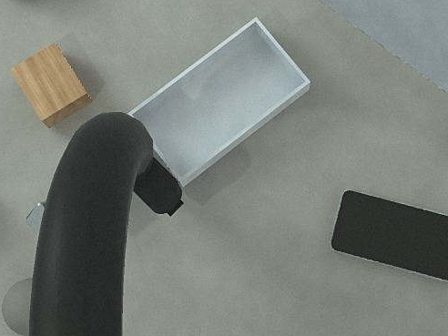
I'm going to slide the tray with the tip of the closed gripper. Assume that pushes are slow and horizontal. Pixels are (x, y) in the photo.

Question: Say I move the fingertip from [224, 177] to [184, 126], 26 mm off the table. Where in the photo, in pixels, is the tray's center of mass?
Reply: [220, 102]

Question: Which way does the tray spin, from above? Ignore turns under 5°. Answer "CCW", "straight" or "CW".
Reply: CW
